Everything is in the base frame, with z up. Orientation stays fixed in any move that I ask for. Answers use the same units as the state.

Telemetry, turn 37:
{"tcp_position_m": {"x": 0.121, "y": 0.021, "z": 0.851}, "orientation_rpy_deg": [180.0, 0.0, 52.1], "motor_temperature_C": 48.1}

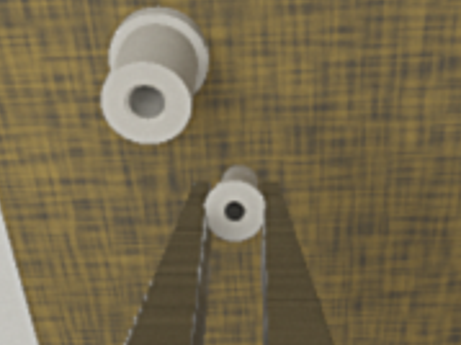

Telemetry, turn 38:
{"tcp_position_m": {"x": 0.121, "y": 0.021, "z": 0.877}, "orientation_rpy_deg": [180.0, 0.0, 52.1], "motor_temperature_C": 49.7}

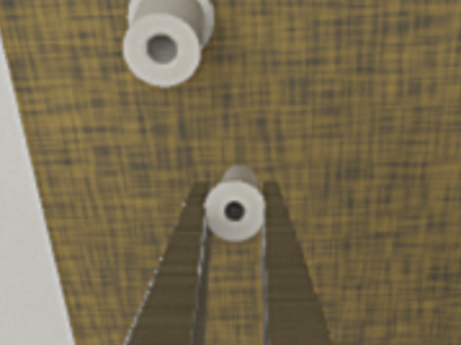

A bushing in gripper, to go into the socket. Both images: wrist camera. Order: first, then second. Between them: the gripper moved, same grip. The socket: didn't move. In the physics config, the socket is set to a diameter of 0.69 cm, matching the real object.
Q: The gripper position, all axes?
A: {"x": 0.121, "y": 0.021, "z": 0.877}

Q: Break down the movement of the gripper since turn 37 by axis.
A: {"x": 0.000, "y": 0.000, "z": 0.026}

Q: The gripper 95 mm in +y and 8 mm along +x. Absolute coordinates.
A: {"x": 0.129, "y": 0.116, "z": 0.877}
